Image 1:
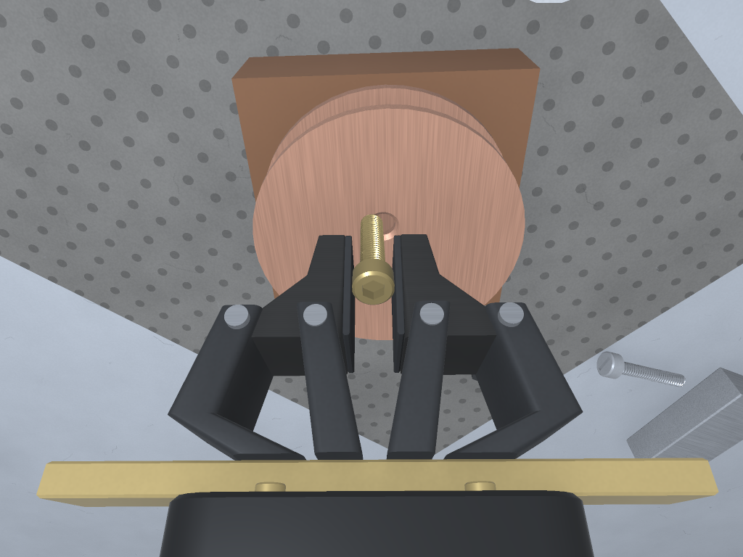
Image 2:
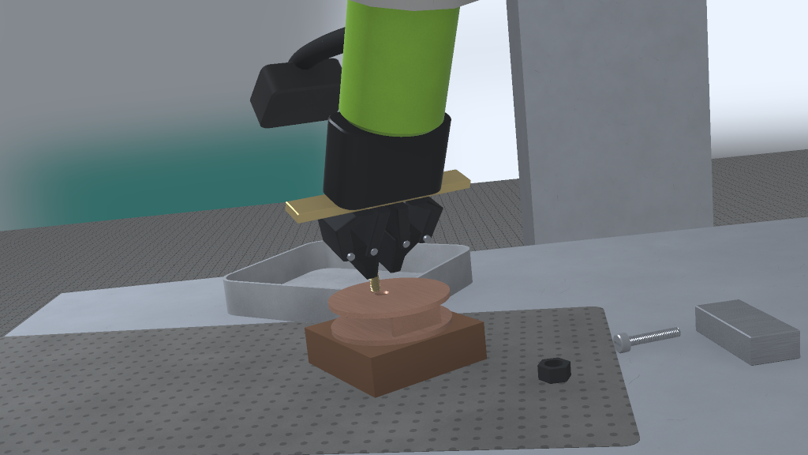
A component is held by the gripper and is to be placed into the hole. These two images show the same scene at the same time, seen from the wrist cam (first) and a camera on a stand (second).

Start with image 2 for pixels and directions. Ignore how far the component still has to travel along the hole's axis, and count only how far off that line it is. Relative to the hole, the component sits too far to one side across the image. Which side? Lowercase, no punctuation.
left
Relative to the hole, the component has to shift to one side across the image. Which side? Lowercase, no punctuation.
right
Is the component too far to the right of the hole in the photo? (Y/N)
N
